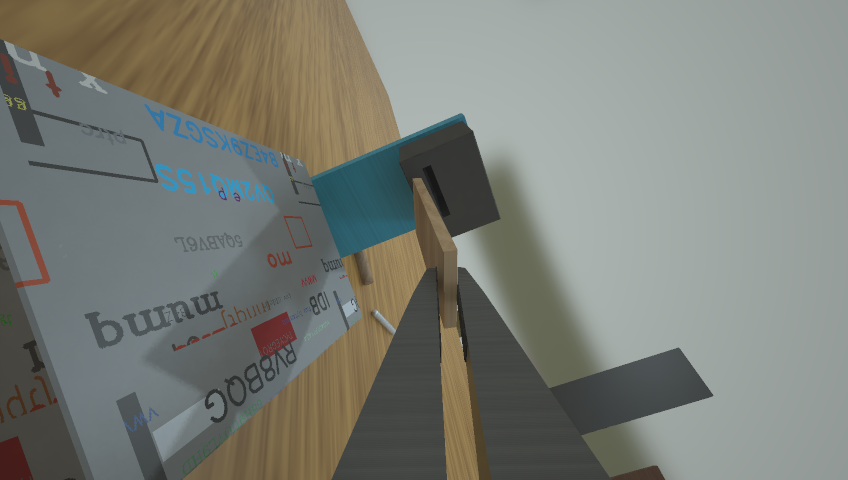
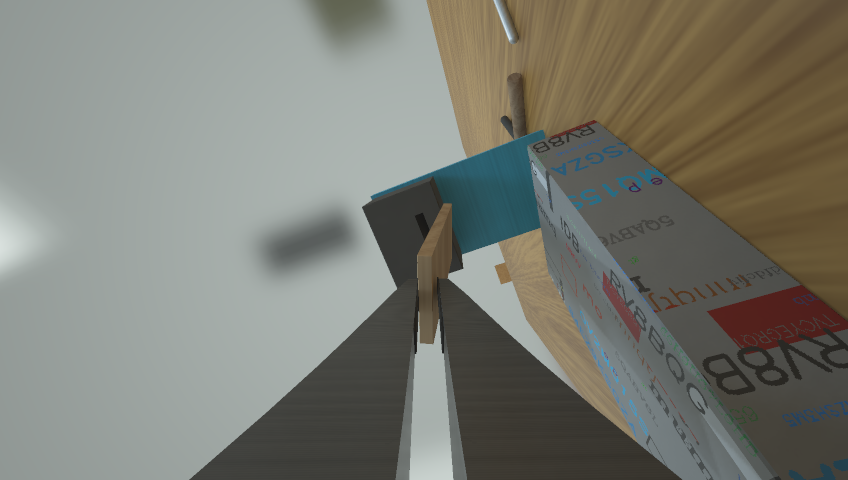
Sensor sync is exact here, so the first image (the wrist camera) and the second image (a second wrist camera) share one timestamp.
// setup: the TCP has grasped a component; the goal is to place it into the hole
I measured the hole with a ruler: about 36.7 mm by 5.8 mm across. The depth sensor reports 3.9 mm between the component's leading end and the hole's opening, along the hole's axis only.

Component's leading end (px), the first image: (418, 205)
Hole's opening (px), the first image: (437, 192)
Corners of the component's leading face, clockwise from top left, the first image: (412, 178), (421, 177), (423, 230), (415, 231)
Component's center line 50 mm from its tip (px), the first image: (431, 241)
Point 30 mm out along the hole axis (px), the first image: (442, 211)
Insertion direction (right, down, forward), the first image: [-0.08, -0.47, 0.88]
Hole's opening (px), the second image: (428, 239)
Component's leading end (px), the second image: (447, 231)
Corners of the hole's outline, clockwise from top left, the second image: (414, 215), (422, 212), (442, 262), (434, 265)
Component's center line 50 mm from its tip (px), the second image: (438, 259)
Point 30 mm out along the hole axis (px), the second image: (425, 253)
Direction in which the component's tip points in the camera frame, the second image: [0.15, -0.29, 0.95]
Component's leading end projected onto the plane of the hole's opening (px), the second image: (447, 229)
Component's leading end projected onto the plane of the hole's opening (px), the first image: (417, 203)

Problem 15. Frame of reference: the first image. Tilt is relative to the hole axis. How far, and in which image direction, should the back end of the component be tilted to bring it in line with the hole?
5° to the left

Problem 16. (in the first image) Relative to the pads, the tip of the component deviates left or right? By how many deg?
Left, 9°

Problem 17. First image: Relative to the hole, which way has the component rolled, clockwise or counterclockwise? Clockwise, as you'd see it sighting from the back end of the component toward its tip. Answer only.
Clockwise

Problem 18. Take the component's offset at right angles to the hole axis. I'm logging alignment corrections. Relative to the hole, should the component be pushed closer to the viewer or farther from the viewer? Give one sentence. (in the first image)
It should be pushed closer to the viewer.

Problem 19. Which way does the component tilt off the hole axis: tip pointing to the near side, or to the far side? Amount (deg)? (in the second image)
Near side, 3°
